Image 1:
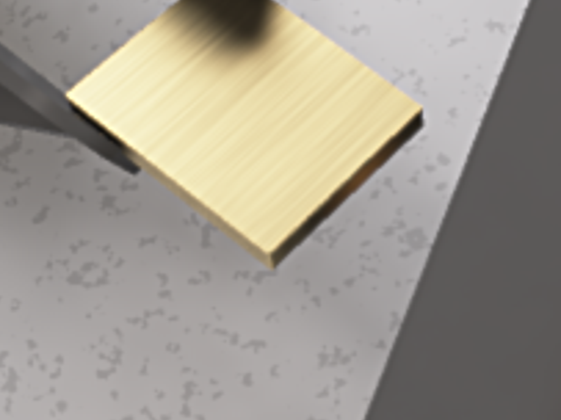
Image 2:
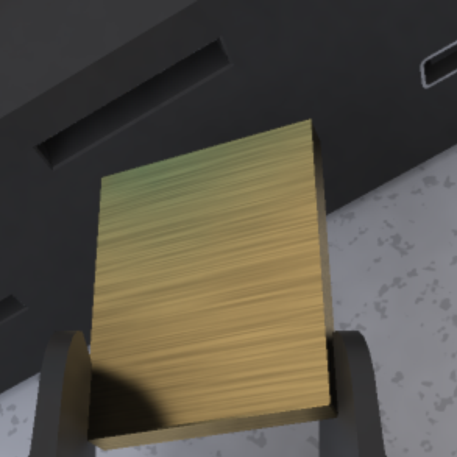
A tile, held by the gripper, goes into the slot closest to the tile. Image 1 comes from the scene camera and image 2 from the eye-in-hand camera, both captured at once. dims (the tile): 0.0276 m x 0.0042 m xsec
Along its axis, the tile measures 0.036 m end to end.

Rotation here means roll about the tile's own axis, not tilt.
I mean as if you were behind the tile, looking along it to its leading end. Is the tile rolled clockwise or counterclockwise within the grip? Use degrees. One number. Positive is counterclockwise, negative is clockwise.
23

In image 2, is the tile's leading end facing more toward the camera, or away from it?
Away
